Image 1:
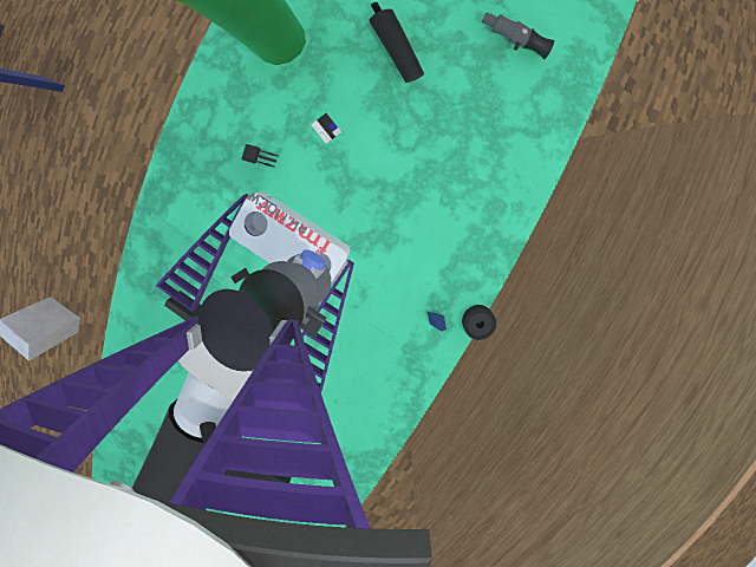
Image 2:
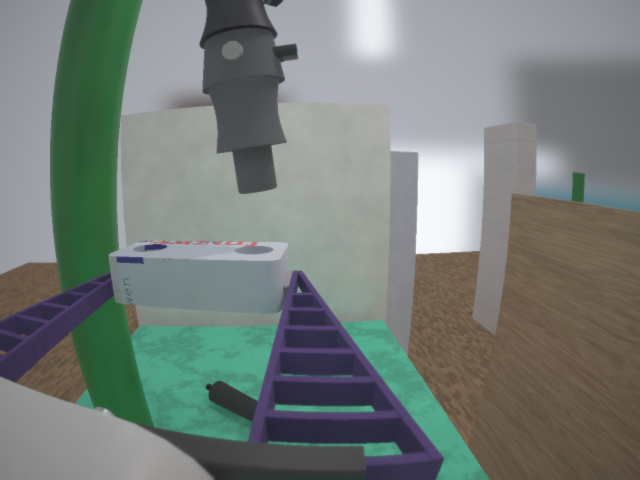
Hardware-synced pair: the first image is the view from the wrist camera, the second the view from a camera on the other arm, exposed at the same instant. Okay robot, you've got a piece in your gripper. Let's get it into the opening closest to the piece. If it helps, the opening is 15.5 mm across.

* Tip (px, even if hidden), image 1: (316, 272)
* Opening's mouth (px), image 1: (318, 264)
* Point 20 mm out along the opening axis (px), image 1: (312, 272)
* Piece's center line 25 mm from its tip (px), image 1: (300, 283)
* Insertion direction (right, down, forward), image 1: [0.03, -0.26, 0.97]
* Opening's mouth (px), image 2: (254, 249)
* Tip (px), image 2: (258, 190)
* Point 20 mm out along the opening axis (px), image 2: (252, 198)
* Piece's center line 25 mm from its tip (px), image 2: (248, 126)
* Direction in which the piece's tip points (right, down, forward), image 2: [0.12, 0.96, 0.26]
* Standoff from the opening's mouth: 23.2 mm
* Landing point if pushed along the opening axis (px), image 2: (259, 248)
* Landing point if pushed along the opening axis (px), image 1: (322, 263)
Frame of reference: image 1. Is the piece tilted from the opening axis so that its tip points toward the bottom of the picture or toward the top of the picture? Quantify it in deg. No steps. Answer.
0°
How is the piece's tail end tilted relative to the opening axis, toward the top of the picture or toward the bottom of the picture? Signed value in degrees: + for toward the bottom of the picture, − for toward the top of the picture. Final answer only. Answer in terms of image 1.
0
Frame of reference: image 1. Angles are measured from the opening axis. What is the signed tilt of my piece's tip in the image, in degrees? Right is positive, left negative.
9°
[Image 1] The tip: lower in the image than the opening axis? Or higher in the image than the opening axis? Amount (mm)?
0.7 mm higher
